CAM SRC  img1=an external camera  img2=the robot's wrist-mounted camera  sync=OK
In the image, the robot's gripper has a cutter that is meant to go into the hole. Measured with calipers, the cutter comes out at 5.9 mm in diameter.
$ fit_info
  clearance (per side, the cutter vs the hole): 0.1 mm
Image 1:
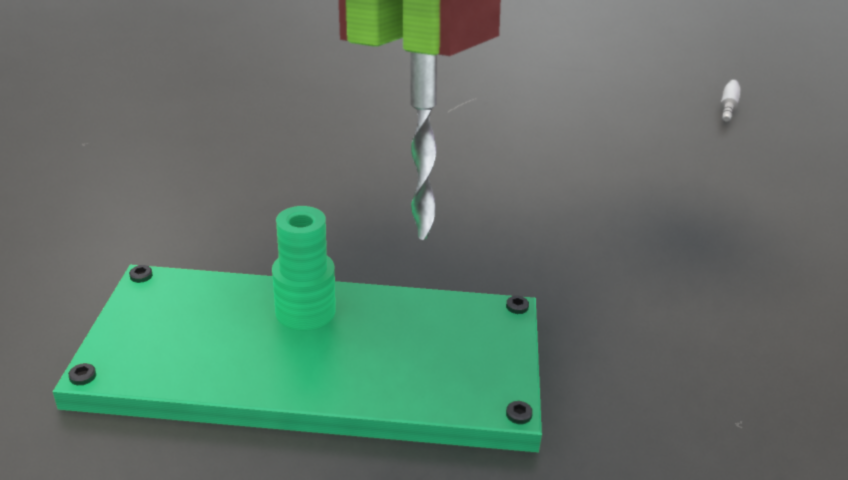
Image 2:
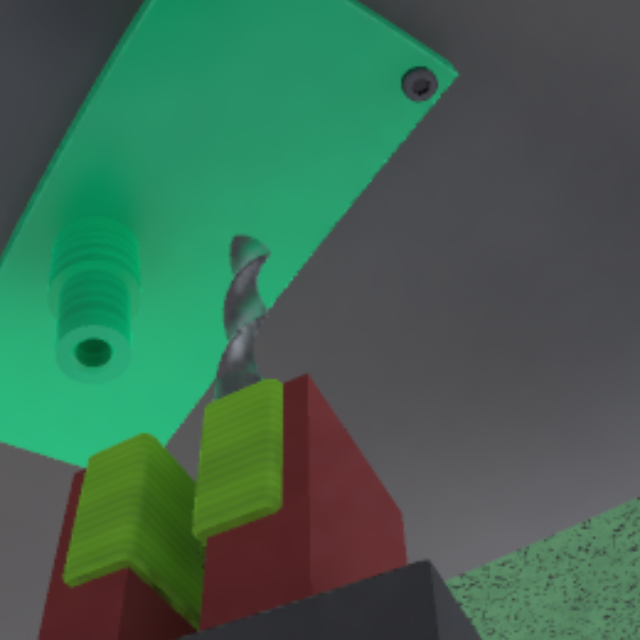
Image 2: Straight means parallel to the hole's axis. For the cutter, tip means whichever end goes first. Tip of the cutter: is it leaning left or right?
Right.
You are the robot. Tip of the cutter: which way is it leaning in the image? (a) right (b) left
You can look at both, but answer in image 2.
a
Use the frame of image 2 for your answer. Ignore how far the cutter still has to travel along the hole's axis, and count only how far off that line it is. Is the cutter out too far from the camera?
No
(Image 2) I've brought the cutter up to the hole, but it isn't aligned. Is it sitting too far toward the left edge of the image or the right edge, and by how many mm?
The right edge, 26 mm
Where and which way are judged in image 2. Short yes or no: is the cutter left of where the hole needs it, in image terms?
No
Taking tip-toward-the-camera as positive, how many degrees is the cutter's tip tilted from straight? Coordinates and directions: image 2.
-2 degrees
